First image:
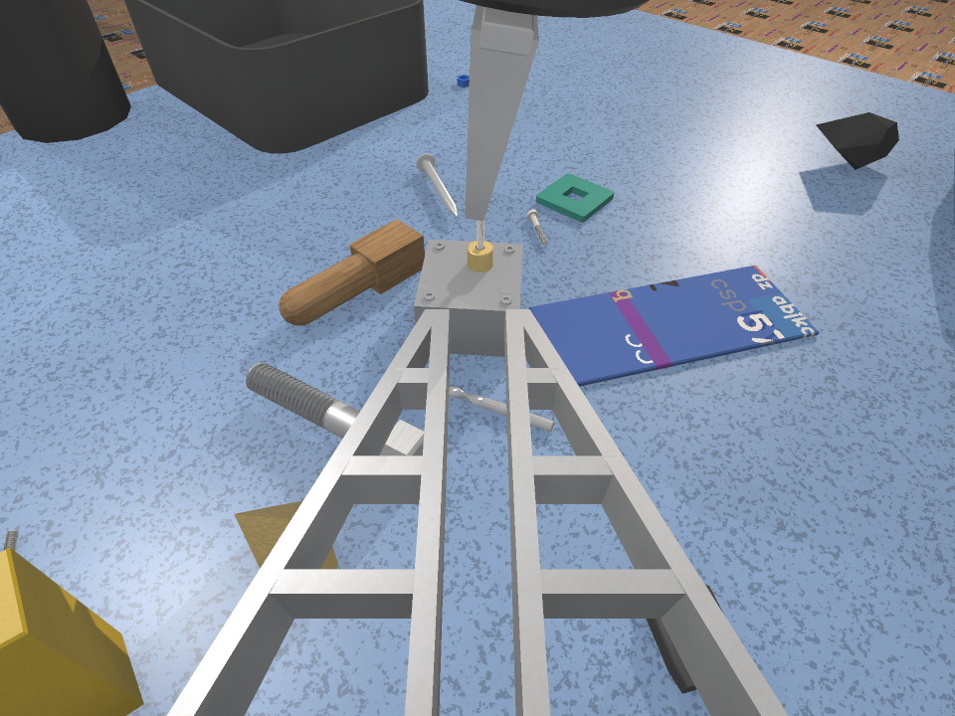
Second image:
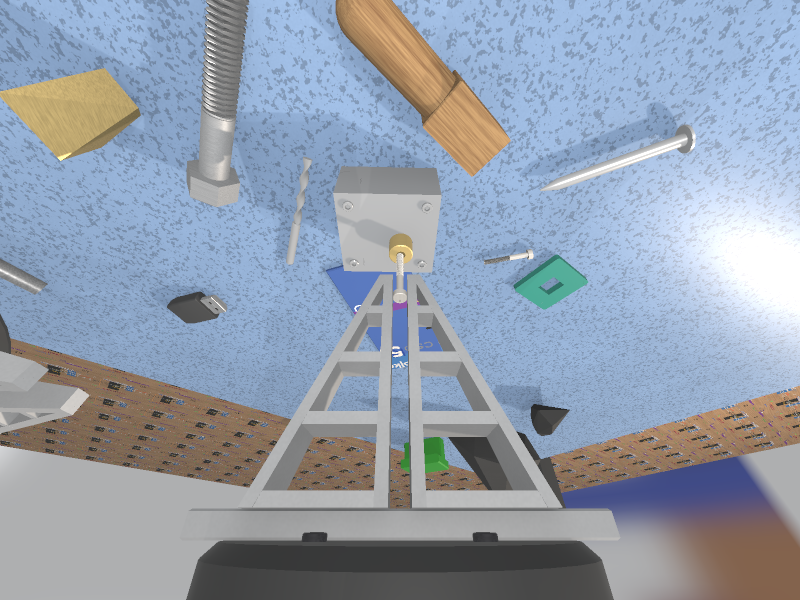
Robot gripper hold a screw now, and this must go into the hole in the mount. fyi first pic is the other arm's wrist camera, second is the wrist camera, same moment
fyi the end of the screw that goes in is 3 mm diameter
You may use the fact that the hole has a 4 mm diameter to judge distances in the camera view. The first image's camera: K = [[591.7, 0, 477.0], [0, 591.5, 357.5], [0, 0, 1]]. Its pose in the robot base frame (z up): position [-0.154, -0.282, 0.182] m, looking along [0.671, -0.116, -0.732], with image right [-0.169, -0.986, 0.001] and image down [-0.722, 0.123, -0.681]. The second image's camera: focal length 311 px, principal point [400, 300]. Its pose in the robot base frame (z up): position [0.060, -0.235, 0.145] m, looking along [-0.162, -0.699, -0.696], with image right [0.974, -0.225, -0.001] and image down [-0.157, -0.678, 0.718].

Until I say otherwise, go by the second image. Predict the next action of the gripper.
It's lined up and straight, so slide it straight in.
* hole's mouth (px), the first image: [480, 247]
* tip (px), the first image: [480, 247]
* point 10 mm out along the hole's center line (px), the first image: [480, 226]
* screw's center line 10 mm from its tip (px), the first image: [480, 226]
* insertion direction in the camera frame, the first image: [0.00, 0.68, 0.73]
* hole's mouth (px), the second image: [400, 255]
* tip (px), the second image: [400, 255]
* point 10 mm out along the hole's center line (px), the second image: [400, 270]
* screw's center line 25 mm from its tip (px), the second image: [400, 295]
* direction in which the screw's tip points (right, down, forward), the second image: [0.00, -0.72, 0.70]
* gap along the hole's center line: 0 mm
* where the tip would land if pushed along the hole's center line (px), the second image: [400, 255]
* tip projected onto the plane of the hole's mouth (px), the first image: [480, 247]

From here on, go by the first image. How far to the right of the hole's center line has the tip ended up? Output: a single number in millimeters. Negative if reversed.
0

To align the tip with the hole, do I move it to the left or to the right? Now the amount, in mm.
0 mm

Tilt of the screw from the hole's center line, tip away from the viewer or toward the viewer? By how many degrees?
0 deg
